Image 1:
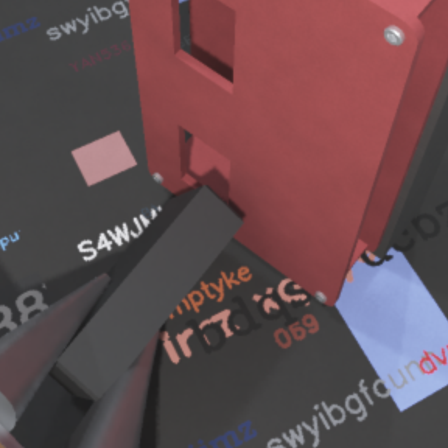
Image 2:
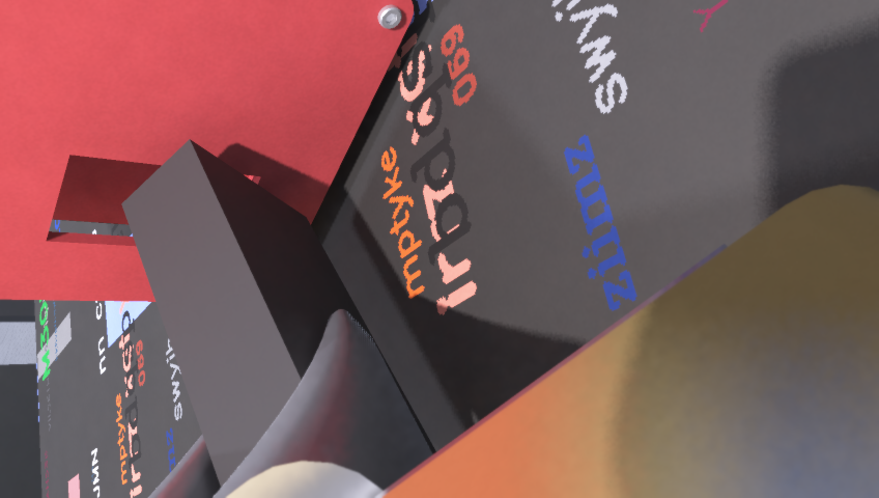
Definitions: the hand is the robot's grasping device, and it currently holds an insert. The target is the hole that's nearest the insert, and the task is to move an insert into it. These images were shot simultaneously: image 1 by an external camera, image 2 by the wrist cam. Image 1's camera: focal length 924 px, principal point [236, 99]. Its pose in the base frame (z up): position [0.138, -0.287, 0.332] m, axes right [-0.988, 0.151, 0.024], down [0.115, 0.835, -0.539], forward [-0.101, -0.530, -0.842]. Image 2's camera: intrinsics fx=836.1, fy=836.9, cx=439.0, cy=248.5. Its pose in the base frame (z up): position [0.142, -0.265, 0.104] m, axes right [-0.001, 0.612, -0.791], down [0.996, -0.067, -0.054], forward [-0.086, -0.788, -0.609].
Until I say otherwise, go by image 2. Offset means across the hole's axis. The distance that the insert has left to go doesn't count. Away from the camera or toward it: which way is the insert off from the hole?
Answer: toward
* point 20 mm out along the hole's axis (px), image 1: [167, 210]
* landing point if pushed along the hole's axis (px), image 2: [210, 186]
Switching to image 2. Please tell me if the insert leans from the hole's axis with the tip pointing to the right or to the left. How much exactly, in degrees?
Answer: left, 2°
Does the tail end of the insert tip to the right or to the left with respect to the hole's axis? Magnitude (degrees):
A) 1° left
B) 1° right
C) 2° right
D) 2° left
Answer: C
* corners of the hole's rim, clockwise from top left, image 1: [178, 124], [230, 160], [228, 213], [181, 179]
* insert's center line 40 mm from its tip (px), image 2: [283, 346]
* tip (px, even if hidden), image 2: [218, 207]
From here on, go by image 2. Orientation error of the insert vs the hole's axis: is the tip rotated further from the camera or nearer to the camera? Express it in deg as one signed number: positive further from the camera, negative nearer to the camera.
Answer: 1
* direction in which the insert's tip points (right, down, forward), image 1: [0.59, -0.68, 0.42]
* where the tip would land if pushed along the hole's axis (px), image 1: [219, 194]
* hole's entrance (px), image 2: [157, 207]
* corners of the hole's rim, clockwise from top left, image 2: [69, 154], [261, 176], [228, 251], [45, 241]
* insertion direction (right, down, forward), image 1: [0.62, -0.66, 0.44]
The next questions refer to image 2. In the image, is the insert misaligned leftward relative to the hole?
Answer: No
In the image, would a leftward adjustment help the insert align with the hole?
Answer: Yes
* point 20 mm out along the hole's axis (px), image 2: [178, 273]
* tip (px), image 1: [207, 207]
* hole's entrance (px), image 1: [204, 170]
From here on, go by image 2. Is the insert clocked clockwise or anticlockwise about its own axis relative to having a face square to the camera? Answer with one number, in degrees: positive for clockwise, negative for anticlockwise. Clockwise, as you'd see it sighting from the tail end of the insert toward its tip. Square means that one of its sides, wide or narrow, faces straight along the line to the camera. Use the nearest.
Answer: -27
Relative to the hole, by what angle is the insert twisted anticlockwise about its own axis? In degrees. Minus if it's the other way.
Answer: -28
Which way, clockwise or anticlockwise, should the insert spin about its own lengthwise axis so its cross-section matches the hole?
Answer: anticlockwise
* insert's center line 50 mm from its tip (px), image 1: [116, 317]
